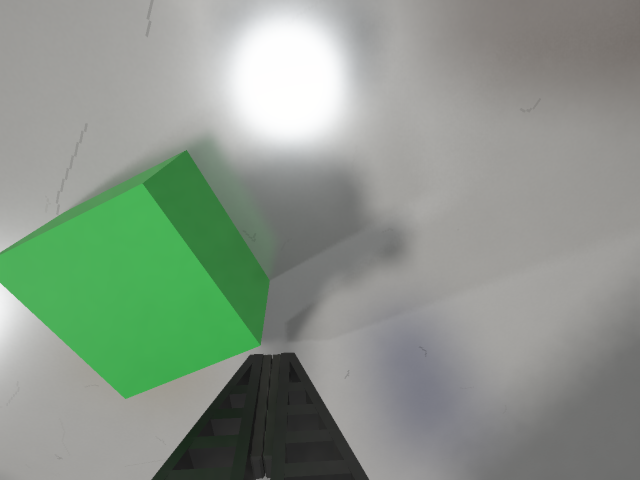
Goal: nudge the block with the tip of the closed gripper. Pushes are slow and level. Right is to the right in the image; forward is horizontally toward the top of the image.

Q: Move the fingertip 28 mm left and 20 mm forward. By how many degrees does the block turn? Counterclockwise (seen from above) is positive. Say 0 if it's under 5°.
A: -24
